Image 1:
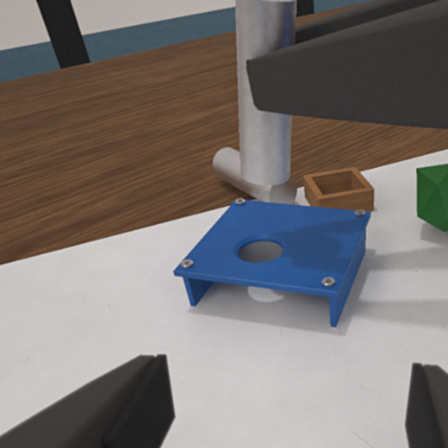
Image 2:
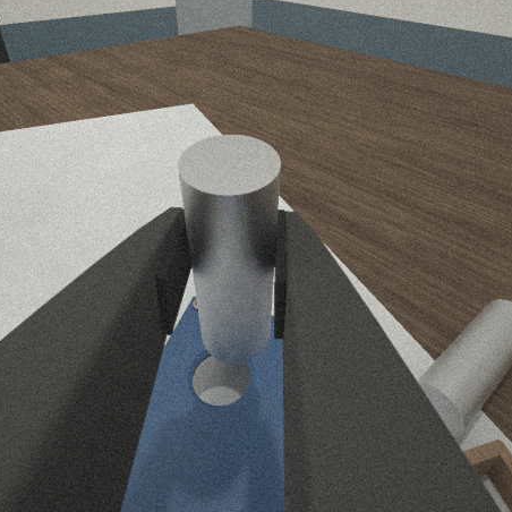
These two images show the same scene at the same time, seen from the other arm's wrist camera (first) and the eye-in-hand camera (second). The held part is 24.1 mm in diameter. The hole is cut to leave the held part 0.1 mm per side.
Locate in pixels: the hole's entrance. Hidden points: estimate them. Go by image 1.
(260, 247)

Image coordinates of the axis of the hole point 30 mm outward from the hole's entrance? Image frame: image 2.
(218, 327)

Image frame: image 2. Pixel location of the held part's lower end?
(236, 330)

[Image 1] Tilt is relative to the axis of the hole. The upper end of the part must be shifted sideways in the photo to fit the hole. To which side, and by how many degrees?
Left, 7°

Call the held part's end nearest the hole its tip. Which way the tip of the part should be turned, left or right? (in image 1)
It should be turned to the right.

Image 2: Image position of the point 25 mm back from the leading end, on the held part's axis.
(234, 287)

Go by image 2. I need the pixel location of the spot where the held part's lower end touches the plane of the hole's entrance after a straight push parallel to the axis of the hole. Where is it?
(237, 390)

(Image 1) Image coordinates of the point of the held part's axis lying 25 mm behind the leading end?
(265, 122)

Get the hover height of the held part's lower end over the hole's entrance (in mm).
37.1

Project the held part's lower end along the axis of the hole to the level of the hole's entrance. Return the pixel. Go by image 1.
(273, 240)

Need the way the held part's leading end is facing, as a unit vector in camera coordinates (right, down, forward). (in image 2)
[-0.03, 0.77, 0.63]

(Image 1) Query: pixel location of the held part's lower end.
(265, 174)

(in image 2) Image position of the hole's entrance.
(221, 374)

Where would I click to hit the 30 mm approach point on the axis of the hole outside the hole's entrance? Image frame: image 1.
(252, 195)

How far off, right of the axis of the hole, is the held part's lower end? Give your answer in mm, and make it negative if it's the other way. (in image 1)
7.8

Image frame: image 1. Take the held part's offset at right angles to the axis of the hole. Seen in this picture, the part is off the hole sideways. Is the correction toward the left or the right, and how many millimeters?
Toward the left, 7.8 mm

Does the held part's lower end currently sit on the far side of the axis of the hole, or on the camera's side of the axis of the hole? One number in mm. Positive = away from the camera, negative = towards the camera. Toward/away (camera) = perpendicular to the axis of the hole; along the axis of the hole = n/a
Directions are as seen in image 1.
6.0

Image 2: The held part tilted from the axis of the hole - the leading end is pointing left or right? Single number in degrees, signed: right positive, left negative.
1
